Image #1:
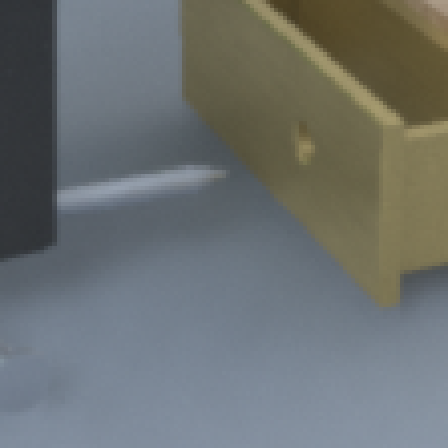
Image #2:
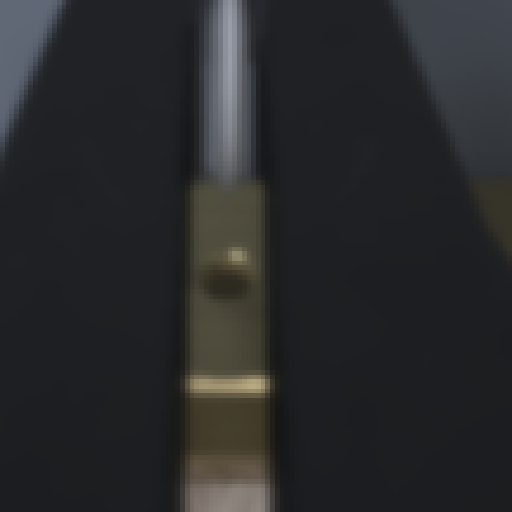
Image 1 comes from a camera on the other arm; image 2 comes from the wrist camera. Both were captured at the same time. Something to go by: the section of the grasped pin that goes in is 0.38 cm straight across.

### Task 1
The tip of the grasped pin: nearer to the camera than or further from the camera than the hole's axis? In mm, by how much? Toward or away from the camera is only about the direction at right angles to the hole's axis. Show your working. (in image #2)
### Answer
Image #2: tip at (227, 196), hole at (228, 275)
Image #1: tip at (228, 172), hole at (302, 141)
Let g be the gap along the axis, d the offset away from image #2's camera, and s the offset to the right in image #2
s ≈ -0.1 mm
In image #2 it looks 8.5 mm out along the axis: 0.56 g + 0.83 d = 8.5
In image #1 it looks 10.9 mm out along the axis: 0.93 g + 0.17 d + 0.33 s = 10.9
Solving: g = 11.3 mm, d = 2.6 mm
Final answer: further, 2.6 mm

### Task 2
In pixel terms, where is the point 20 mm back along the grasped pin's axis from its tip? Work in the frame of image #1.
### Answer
(93, 197)

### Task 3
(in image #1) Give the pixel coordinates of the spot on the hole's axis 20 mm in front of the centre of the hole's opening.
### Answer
(170, 165)

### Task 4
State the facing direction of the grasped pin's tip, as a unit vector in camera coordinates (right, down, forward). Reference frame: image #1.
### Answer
[0.90, -0.20, 0.38]

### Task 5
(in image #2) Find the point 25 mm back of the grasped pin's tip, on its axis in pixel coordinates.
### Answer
(227, 28)

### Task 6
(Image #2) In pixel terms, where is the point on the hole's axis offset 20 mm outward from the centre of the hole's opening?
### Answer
(228, 164)

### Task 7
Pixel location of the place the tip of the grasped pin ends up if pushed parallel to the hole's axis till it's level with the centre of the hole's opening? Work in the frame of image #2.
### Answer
(227, 256)

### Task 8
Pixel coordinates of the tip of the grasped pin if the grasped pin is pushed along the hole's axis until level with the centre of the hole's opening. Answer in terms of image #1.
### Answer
(302, 158)

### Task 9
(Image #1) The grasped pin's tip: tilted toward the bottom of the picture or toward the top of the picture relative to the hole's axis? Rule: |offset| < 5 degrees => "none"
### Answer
none

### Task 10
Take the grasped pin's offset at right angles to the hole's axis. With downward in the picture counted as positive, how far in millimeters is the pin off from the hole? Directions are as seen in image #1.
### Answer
+2.4 mm

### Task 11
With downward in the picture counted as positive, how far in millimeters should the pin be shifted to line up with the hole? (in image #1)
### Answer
-2.4 mm

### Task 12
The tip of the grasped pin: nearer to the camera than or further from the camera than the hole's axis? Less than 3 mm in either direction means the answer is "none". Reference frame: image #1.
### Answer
none

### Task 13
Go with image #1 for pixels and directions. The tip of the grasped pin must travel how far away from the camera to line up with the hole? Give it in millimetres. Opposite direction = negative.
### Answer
-1.2
